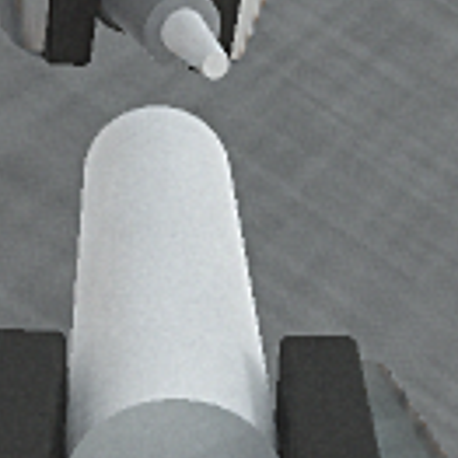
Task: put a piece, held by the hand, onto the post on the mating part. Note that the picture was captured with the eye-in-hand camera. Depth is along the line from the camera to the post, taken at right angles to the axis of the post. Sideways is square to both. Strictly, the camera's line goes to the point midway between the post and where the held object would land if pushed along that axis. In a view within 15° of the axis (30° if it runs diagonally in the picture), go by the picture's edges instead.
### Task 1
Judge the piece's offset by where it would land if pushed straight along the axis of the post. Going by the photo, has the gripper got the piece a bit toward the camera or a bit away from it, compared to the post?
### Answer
A bit away from the camera, 3 mm.

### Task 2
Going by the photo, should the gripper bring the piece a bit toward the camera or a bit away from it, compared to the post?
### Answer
A bit toward the camera, 3 mm.

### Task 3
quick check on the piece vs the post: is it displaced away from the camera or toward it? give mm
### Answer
away from the camera, 3 mm

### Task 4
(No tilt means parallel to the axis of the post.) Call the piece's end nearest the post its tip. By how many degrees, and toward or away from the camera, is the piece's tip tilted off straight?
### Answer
17 degrees, away from the camera.

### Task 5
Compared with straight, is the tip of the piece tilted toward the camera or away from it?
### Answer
The tip is tilted 17° away from the camera.

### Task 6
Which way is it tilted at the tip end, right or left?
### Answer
right

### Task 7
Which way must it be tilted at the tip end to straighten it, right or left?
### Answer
left

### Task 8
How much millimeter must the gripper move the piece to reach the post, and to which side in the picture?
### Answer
12 mm to the right
